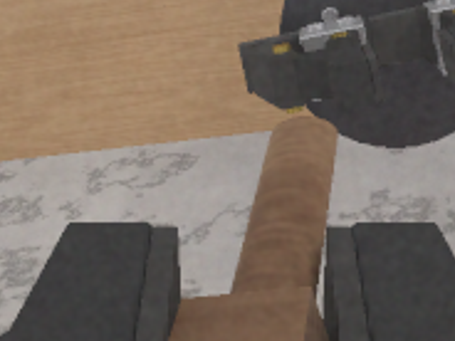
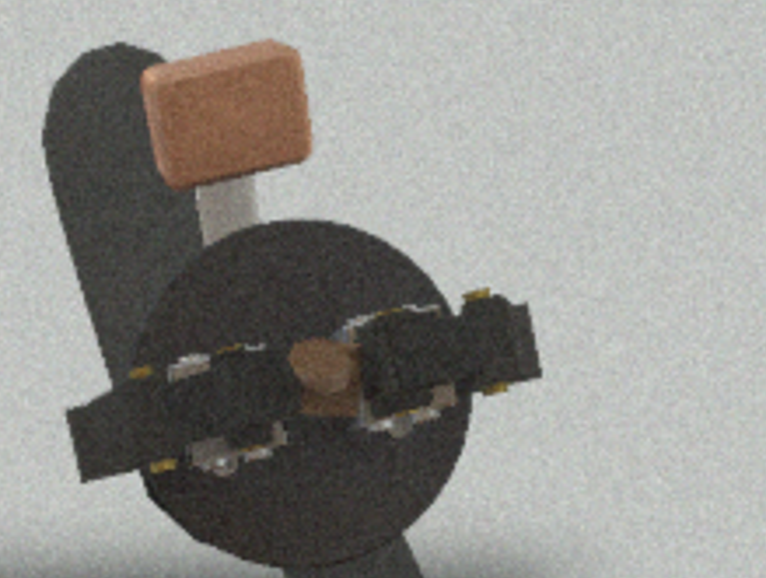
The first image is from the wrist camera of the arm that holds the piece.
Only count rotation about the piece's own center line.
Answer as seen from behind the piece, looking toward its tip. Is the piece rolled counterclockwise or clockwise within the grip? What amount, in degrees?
Counterclockwise, 16.0°
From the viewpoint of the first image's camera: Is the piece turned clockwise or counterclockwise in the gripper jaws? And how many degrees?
Counterclockwise, 16.0°
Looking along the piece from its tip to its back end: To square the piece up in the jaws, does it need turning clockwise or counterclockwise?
Counterclockwise
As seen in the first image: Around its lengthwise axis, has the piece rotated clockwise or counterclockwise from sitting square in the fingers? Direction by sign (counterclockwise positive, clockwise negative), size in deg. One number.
16.0
